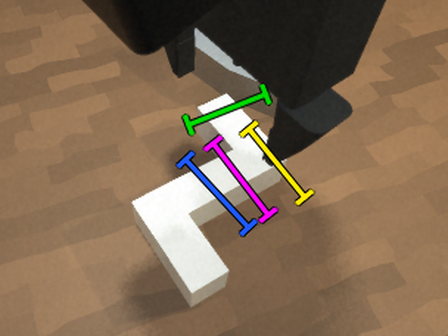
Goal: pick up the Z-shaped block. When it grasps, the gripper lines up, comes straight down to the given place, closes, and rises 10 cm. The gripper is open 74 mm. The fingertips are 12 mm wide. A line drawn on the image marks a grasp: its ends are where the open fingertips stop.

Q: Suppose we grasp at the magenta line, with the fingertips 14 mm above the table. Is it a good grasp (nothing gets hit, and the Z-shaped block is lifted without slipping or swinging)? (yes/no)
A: no
